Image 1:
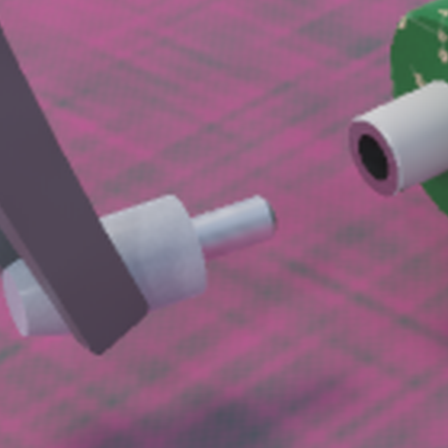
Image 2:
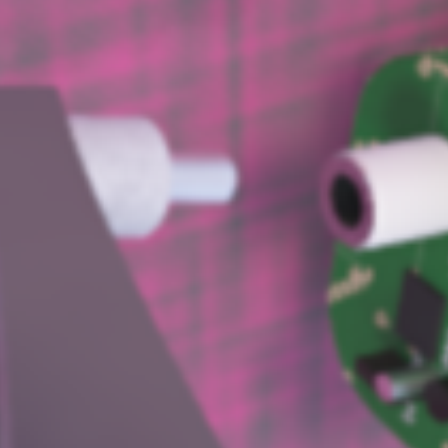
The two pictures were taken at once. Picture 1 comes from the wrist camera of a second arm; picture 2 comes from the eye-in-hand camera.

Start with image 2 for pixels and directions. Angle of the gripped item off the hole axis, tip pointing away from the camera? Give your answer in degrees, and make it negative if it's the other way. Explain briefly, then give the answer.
If it were straight, the gripped item would be seen about 61° from end-on
It's seen about 55° from end-on
Its rear end leans 61 - 55 = 6° towards the camera, so its tip points away from the camera
Answer: 6
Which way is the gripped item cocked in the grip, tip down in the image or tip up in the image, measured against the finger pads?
down
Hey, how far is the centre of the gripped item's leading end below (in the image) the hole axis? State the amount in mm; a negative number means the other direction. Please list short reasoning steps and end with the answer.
Tip at [225, 177], hole at [346, 201]
Gap along the axis ≈ 13.3 mm
Pushed straight in, it lands at [331, 158]
Its miss has a component of 45.3 px up in the image
Scale that way ≈ 9.21 px/mm
Offset = 45.3 / 9.21 = 4.9 mm
Answer: -4.9
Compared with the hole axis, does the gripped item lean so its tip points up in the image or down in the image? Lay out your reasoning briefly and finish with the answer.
Tip at [225, 177]
10 mm back along its center line: [145, 177]
If it were straight, that would be at [142, 192]
The difference has a component of 14.8 px up in the image
At about 9.56 px/mm, that's 14.8 / 9.56 = 1.5 mm
Its rear end leans asin(1.5 / 10) = 9° that way, so its tip points down in the image
Answer: down
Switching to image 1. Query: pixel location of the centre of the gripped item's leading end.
[270, 215]
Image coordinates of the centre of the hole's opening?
[373, 157]
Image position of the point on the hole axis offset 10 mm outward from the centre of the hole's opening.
[306, 190]
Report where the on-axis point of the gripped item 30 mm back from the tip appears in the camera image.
[31, 297]
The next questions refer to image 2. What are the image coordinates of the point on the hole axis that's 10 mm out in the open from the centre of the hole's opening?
[267, 216]
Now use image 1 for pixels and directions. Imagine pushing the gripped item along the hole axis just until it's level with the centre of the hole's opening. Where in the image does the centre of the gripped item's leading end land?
[359, 172]
